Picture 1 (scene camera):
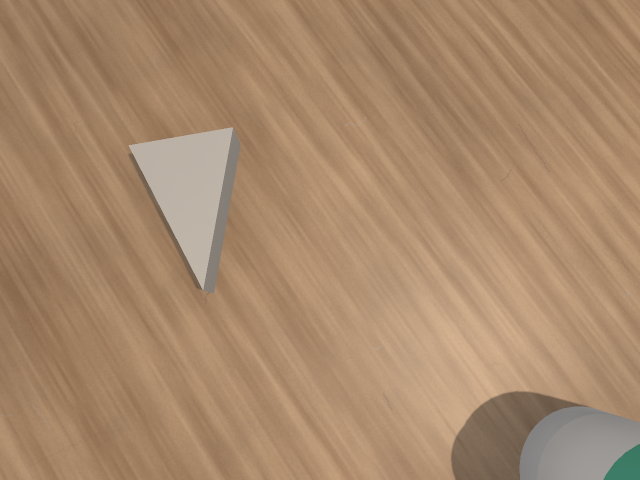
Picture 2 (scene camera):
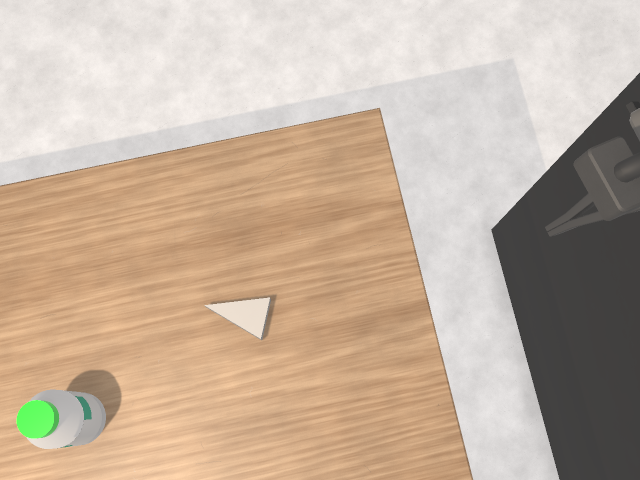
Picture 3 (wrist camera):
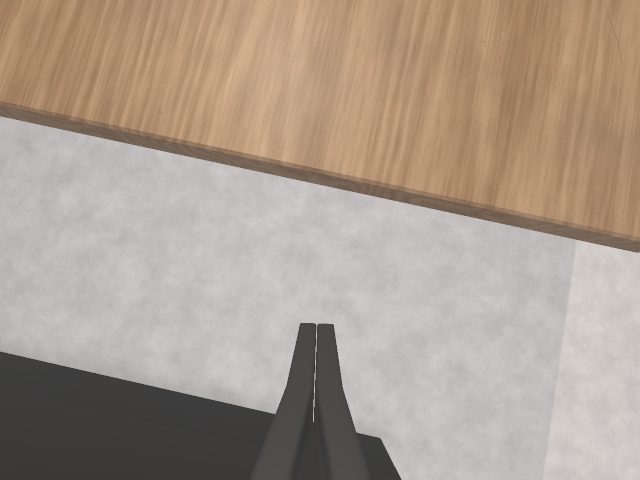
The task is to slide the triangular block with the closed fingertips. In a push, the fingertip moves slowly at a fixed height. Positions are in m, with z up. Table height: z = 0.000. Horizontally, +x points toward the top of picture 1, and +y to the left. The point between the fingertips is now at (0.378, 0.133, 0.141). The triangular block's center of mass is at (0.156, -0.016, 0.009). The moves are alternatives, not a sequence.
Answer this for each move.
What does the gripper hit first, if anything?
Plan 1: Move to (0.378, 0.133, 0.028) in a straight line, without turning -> Nothing
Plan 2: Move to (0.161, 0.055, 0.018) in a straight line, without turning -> Nothing
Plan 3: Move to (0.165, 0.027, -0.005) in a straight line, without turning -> The table
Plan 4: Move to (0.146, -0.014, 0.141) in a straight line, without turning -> Nothing
